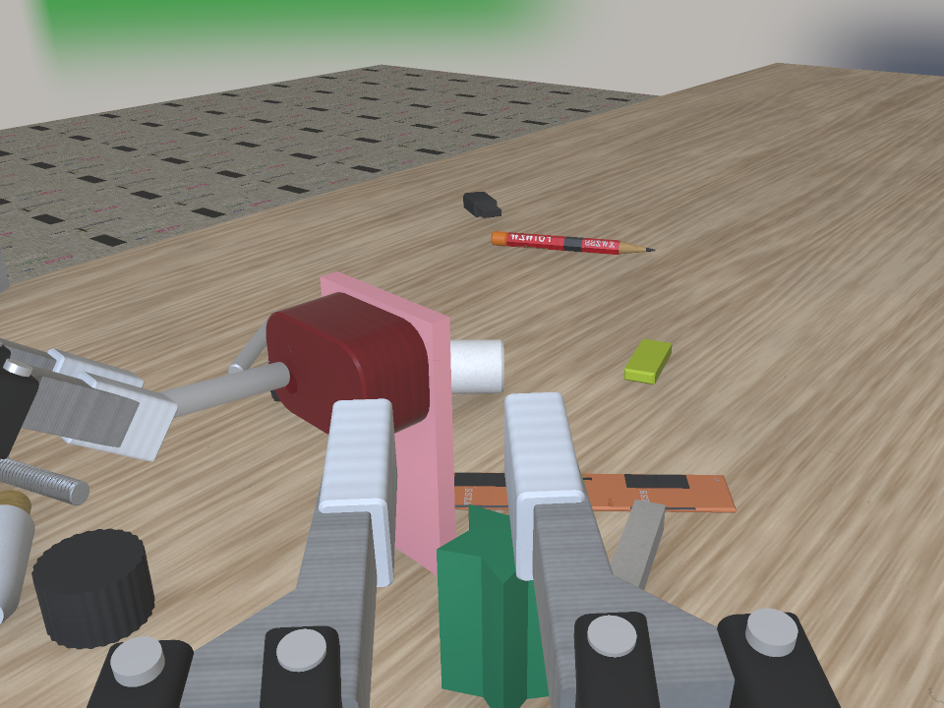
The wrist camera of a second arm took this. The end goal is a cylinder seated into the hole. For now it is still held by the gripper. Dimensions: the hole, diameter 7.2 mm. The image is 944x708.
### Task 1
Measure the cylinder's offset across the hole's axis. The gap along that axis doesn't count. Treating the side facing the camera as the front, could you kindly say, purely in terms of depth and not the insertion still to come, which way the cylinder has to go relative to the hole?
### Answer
Toward the back

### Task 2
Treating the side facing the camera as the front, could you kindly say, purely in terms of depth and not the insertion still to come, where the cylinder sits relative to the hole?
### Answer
In front of it

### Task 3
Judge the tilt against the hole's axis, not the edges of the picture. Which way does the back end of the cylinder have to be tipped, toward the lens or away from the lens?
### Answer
Away from the lens

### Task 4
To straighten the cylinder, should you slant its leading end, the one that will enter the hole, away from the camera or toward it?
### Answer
toward

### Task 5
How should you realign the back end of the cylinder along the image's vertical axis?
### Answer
Tilt it down

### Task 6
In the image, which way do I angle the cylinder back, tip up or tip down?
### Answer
Tip up

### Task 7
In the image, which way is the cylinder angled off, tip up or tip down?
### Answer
Tip down

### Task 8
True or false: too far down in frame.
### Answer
False

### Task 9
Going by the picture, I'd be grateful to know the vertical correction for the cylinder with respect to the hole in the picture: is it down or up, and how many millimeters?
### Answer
Down, 3 mm
